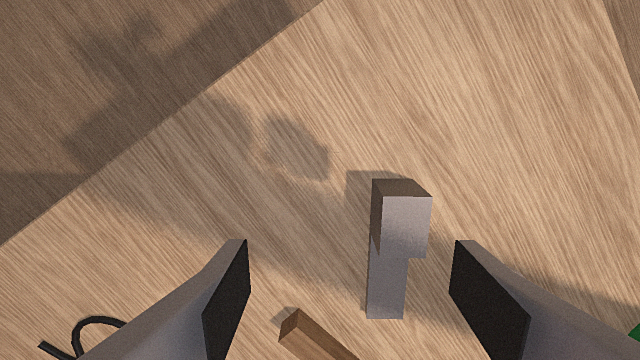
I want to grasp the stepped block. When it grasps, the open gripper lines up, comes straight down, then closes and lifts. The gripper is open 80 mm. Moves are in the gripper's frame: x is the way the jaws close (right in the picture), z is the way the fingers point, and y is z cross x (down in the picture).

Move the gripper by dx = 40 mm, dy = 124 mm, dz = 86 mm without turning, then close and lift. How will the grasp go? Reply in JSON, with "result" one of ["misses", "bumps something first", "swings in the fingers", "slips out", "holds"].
{"result": "misses"}

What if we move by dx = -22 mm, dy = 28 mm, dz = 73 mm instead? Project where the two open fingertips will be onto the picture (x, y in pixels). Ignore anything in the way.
(247, 242) and (366, 242)

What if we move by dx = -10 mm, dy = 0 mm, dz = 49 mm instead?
(253, 217) and (395, 217)

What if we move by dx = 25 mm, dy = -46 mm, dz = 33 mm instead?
(313, 138) and (486, 138)

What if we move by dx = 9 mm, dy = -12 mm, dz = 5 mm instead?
(271, 232) and (472, 233)
